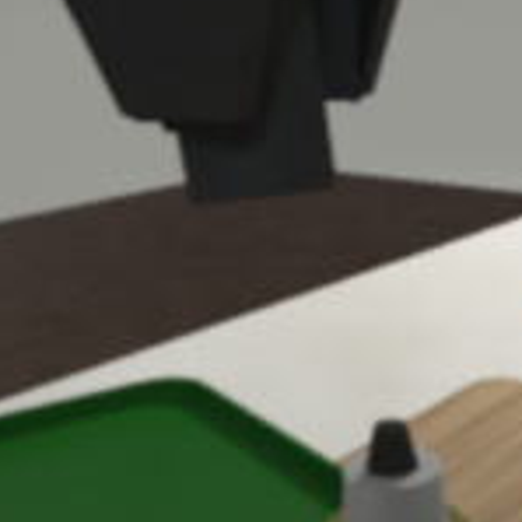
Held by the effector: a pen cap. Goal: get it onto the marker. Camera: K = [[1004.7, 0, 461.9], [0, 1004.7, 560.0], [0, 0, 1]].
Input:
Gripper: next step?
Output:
Tilt the pen cap's upper end 4° to the right and 8° nearer to the camera, pivoting on its lower end. Shift the pen cap 13 mm to the right and 8 mm nearer to the camera. Then slide it straight on.
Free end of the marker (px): (390, 424)
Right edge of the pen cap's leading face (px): (337, 186)
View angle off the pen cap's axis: 88°
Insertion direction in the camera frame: [0.02, 0.86, 0.51]
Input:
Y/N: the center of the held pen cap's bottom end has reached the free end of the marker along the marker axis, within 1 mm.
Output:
No
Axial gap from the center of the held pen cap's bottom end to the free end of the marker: 27 mm
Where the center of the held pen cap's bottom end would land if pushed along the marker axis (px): (288, 407)
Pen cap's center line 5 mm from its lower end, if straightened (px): (259, 150)
